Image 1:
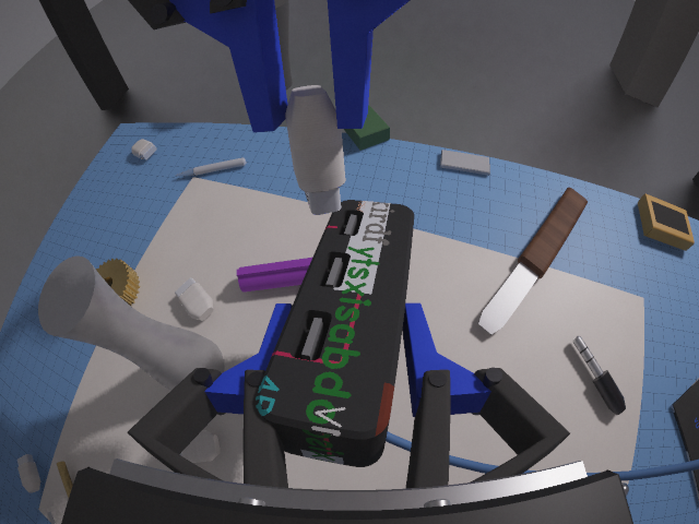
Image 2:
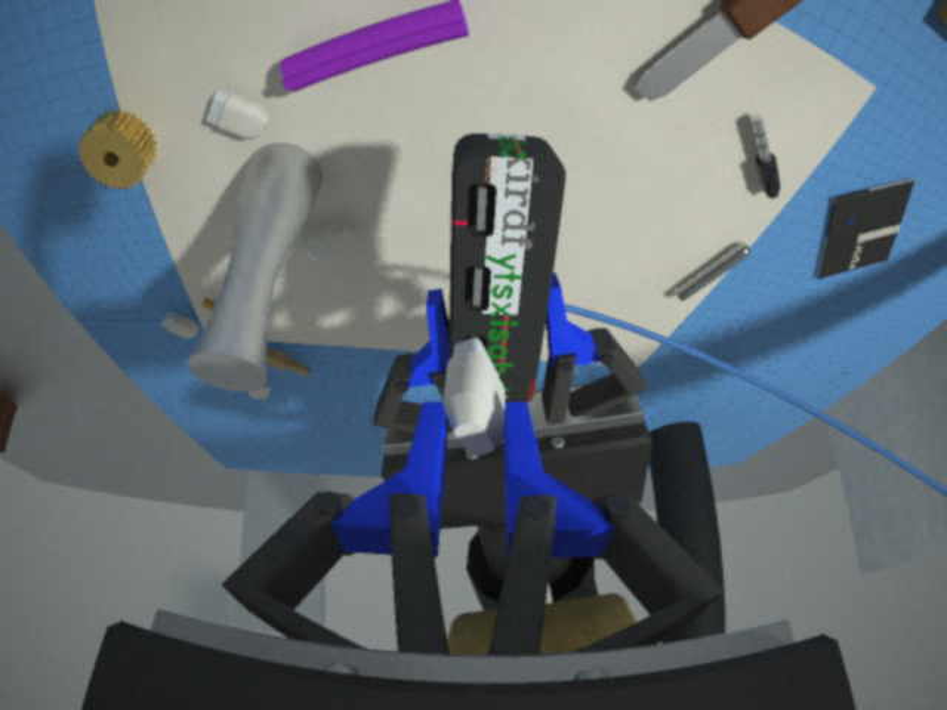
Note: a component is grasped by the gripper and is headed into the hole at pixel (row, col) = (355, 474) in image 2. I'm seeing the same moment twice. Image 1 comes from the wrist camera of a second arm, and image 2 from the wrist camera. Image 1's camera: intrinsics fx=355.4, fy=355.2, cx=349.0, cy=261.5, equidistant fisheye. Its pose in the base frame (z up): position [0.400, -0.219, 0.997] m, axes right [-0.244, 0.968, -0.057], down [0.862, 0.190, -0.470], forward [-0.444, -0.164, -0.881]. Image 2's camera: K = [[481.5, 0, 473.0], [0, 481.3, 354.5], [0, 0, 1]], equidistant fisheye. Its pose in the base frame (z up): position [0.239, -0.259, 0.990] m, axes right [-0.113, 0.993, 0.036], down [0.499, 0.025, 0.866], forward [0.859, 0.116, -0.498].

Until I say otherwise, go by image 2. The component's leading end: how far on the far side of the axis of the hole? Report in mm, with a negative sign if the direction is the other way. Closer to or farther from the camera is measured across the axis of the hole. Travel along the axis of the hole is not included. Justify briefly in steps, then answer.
Image 2: tip at (477, 362), hole at (474, 355)
Image 1: tip at (321, 198), hole at (311, 333)
Let g be the gap along the axis, d the offset away from image 2's camera, and s the offset to the right in image 2
s ≈ 0.8 mm
In image 2 it looks 1.9 mm out along the axis: 0.63 g + 0.78 d = 1.9
In image 1 it looks 32.5 mm out along the axis: 0.62 g - 0.74 d - 0.25 s = 32.5
Solving: g = 28.3 mm, d = -20.4 mm
Final answer: -20.4
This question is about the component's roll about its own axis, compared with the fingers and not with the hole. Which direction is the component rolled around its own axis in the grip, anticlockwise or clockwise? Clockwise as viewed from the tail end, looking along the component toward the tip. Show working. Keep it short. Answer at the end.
Across its tip, its midline runs from (464, 366) to (489, 358)
Square in the fingers, that would run from (463, 362) to (490, 362)
So it's rolled about 23° anticlockwise
Final answer: anticlockwise
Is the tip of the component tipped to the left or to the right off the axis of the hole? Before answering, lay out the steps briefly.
Tip at (477, 362)
20 mm back along its center line: (475, 416)
If it were straight, that would be at (479, 416)
The difference has a component of 4.0 px to the left
At about 4.26 px/mm, that's 4.0 / 4.26 = 0.9 mm
Its tail end leans asin(0.9 / 20) = 3° that way, so its tip points to the right
Final answer: right
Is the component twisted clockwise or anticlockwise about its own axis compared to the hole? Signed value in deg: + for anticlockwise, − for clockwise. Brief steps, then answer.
Across its tip, its midline runs from (464, 366) to (489, 358)
Matched to the hole, that would run from (463, 361) to (490, 362)
So it's rolled about 26° anticlockwise
Final answer: +26
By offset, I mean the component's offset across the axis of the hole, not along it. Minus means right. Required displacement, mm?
0.8 mm
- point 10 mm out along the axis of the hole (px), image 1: (307, 308)
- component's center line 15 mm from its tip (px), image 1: (314, 142)
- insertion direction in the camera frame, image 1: [0.02, 0.76, 0.65]
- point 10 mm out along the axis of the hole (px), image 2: (474, 374)
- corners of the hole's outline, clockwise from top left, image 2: (463, 335), (487, 336), (484, 373), (462, 373)
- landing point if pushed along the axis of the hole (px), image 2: (475, 304)
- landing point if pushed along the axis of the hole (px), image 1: (328, 280)
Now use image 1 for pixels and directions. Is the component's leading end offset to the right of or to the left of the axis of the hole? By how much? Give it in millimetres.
right, 6.3 mm
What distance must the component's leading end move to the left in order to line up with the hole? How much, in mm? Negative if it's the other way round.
+6.3
